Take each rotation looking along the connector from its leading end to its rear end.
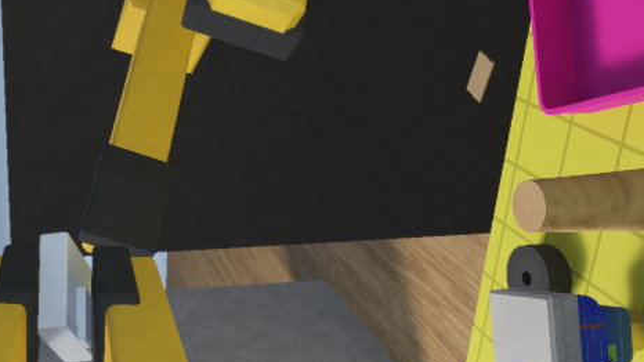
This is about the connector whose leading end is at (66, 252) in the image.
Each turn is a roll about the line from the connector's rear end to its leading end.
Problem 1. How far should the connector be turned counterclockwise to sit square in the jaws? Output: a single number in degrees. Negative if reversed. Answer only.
16.5
